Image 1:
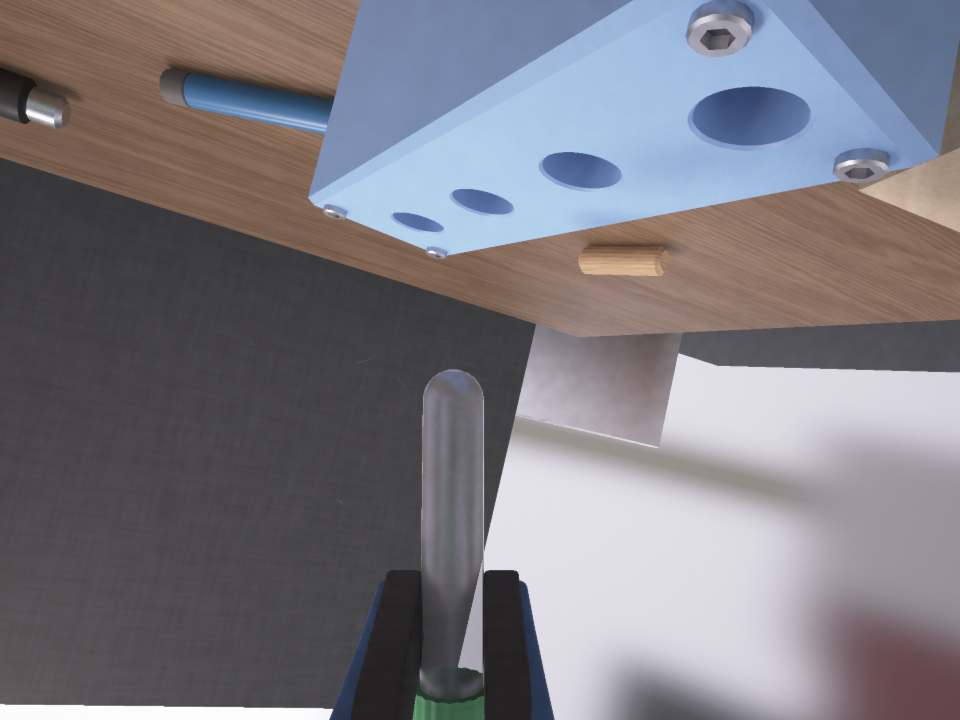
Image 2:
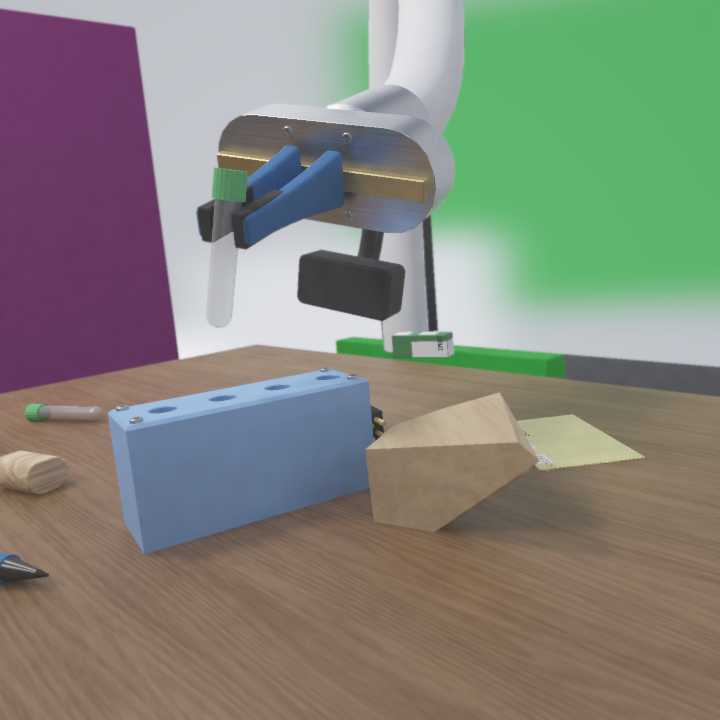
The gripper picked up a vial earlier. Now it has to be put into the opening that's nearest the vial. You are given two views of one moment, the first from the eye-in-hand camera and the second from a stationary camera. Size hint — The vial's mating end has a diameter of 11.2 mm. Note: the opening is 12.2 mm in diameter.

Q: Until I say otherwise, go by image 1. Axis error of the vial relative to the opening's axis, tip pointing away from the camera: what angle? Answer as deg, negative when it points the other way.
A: 2
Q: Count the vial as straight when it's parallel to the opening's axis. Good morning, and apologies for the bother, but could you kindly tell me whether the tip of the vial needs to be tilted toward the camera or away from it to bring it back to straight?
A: Toward
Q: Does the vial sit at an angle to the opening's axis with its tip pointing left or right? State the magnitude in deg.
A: left, 13°
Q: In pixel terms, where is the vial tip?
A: [453, 370]
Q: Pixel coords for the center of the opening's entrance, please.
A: [482, 203]
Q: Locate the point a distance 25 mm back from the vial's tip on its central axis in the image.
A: [452, 507]
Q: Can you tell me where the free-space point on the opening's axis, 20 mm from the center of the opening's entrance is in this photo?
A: [458, 304]
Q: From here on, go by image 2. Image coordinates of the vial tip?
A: [218, 327]
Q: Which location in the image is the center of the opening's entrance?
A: [222, 397]
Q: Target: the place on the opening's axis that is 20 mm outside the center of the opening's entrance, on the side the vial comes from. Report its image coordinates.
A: [217, 354]
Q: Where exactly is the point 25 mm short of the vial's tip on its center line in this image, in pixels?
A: [222, 271]
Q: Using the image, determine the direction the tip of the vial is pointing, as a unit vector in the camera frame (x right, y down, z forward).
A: [-0.13, 0.96, 0.25]
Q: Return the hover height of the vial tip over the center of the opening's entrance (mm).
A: 32.3 mm
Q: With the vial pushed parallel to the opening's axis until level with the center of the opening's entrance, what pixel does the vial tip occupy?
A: [226, 397]
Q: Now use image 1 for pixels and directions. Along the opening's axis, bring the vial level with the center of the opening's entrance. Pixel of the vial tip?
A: [492, 205]
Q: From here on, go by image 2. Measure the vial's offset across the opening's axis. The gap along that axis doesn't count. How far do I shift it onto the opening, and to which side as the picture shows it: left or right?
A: 1.8 mm to the left
